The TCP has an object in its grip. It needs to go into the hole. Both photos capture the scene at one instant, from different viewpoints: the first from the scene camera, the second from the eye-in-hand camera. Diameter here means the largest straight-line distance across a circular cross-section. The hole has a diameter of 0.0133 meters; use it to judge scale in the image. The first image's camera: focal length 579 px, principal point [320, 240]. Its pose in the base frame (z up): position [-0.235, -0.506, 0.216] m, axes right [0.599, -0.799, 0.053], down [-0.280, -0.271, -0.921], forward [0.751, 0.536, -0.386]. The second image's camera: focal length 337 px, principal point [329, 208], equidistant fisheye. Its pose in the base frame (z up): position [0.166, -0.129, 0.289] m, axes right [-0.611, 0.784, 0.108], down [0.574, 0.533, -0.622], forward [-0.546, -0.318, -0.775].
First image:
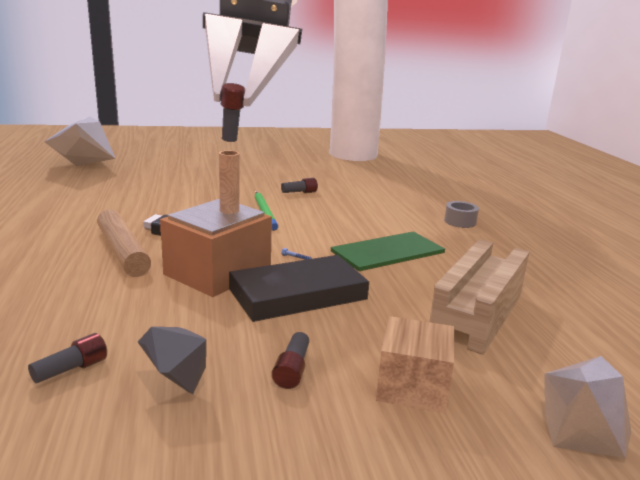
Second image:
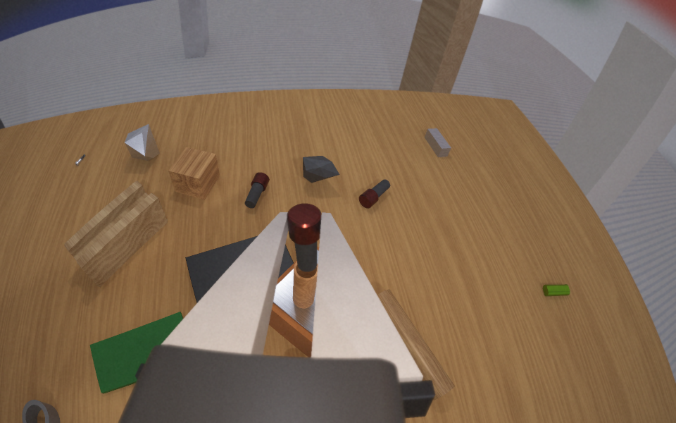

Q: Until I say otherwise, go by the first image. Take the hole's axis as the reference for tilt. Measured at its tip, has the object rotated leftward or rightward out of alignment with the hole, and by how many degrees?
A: Leftward, 5°
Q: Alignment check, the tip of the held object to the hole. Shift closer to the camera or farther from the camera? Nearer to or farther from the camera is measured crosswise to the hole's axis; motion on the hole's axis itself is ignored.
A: Closer
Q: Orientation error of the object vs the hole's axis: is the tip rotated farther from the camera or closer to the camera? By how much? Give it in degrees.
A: Farther, 9°
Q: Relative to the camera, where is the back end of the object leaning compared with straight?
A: Toward the camera
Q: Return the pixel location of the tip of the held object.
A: [229, 139]
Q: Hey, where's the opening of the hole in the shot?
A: [229, 153]
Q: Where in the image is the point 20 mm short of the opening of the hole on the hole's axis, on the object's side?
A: [229, 127]
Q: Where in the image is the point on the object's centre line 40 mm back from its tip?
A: [233, 88]
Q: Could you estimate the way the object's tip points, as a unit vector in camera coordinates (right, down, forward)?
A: [-0.16, 0.85, 0.51]
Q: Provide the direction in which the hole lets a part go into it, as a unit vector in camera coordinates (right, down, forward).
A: [-0.05, 0.92, 0.39]
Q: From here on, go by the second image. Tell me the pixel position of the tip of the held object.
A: [307, 263]
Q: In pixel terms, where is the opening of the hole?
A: [306, 268]
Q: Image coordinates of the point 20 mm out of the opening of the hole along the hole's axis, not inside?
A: [308, 252]
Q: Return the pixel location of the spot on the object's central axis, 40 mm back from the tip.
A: [304, 216]
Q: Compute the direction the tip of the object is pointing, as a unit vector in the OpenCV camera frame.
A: [-0.01, 0.73, 0.68]
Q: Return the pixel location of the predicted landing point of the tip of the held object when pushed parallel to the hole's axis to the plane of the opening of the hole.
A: [306, 271]
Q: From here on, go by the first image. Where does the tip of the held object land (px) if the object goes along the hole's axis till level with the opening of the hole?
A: [229, 152]
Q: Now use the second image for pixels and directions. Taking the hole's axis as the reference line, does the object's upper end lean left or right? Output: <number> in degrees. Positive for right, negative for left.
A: -6
